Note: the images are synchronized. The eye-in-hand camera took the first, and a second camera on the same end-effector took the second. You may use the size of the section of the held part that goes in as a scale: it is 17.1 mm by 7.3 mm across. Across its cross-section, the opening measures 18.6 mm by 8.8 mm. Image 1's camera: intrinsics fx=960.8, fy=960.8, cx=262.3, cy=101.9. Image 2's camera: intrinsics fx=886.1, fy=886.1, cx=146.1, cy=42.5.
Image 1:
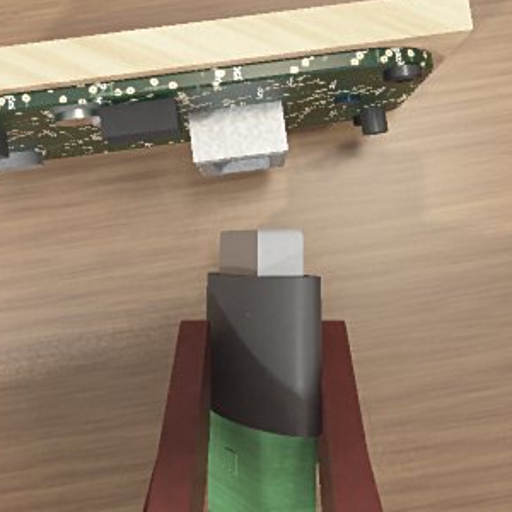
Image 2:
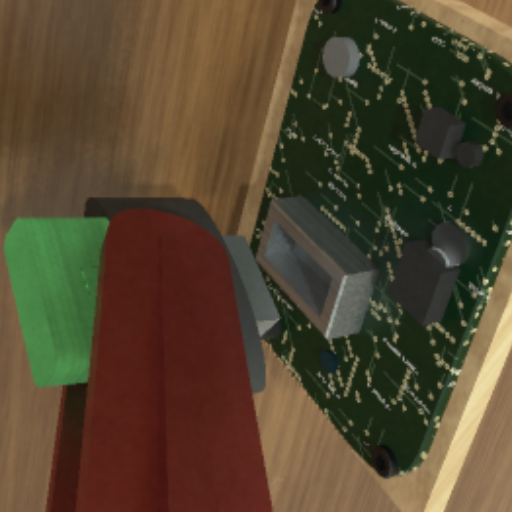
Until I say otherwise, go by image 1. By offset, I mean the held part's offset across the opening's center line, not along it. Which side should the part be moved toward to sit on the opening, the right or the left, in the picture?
left

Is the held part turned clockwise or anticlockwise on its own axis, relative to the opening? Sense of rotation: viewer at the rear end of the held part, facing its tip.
Clockwise

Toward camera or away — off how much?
1.6 mm toward the camera.

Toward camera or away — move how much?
1.6 mm away from the camera.

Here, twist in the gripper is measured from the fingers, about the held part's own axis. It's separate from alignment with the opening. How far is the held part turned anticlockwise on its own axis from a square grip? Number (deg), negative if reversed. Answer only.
-22.0

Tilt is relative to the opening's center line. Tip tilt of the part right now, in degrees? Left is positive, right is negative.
-7.4°

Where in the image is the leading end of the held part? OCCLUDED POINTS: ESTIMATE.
(259, 230)

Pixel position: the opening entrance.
(242, 165)

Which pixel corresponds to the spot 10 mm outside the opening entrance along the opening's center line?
(250, 227)

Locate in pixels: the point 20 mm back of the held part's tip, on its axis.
(259, 359)

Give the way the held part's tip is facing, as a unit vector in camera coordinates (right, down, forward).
[0.00, -0.99, 0.15]

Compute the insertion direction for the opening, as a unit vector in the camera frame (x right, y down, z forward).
[-0.13, -0.98, 0.15]

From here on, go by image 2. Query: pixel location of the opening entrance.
(296, 267)

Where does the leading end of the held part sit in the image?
(252, 286)

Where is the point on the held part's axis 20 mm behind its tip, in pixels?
(159, 291)

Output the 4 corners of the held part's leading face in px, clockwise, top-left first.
(245, 237), (280, 317), (260, 337), (227, 258)

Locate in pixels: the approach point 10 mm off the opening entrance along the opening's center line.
(252, 274)

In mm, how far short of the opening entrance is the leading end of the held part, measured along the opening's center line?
10.7 mm

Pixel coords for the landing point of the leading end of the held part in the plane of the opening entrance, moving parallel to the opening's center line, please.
(299, 278)

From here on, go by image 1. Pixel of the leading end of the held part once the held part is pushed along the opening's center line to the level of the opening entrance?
(250, 163)
